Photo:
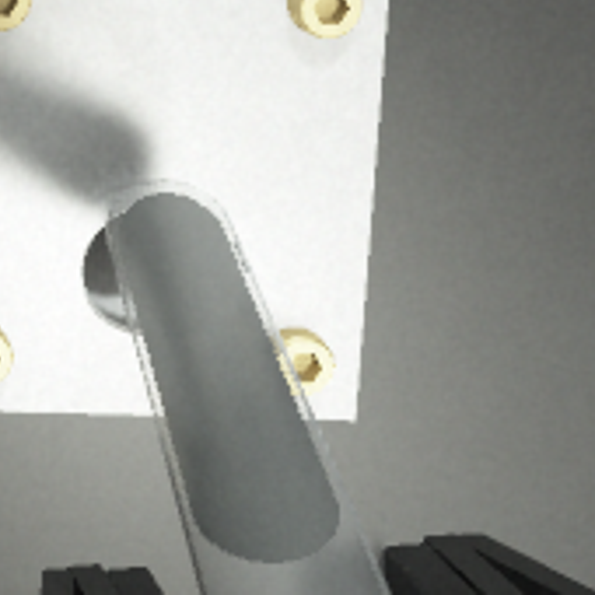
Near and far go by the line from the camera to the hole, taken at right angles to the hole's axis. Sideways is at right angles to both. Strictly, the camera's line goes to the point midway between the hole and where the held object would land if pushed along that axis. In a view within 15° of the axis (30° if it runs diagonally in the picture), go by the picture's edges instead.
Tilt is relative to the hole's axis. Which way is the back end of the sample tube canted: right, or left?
It's canted left.
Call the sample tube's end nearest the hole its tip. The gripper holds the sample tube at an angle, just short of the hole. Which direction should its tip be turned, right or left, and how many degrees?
Left, 17 degrees
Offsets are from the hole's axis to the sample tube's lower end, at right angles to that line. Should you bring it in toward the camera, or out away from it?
Out away from it
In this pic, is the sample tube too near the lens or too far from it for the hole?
Too near
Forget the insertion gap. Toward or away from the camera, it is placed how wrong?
Too much toward the camera
